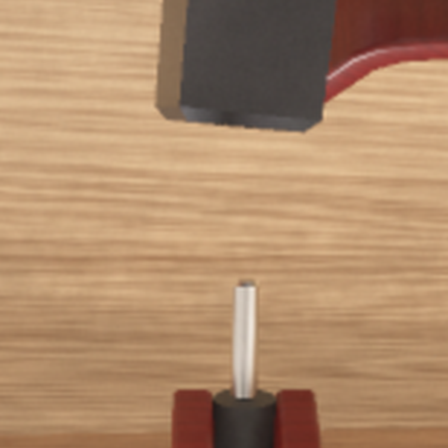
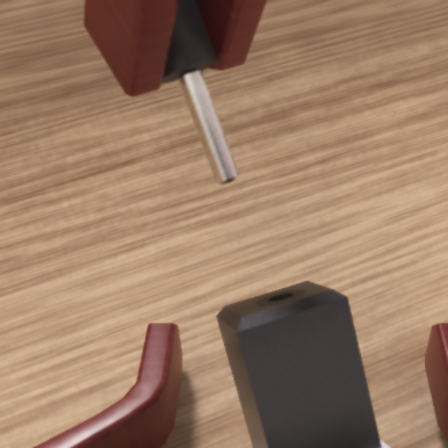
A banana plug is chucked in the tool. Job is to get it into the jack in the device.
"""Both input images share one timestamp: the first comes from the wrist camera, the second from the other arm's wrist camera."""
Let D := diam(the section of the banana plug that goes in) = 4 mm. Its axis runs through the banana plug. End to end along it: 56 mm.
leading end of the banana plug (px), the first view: [246, 280]
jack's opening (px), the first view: [232, 126]
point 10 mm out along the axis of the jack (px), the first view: [225, 199]
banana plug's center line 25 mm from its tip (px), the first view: [243, 440]
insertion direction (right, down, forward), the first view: [0.09, -0.96, -0.27]
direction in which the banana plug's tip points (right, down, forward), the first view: [0.00, -0.95, -0.32]
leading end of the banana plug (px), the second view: [229, 182]
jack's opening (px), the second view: [280, 297]
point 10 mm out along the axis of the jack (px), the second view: [266, 241]
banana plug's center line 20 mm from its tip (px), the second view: [183, 58]
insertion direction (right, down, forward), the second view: [0.24, 0.94, 0.24]
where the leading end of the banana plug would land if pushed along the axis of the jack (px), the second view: [261, 305]
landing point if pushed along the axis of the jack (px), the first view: [261, 129]
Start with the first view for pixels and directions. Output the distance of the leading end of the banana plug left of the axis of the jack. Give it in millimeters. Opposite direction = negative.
-4.1
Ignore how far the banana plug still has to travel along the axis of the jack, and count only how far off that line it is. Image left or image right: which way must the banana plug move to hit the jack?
Image left
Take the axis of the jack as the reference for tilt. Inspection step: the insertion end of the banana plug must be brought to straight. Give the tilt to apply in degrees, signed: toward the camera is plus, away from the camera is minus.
-3°
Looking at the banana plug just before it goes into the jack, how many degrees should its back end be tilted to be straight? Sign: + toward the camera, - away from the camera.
+3°
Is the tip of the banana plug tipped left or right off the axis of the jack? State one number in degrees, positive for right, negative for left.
-5
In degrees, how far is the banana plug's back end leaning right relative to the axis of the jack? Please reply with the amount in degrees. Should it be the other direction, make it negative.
5
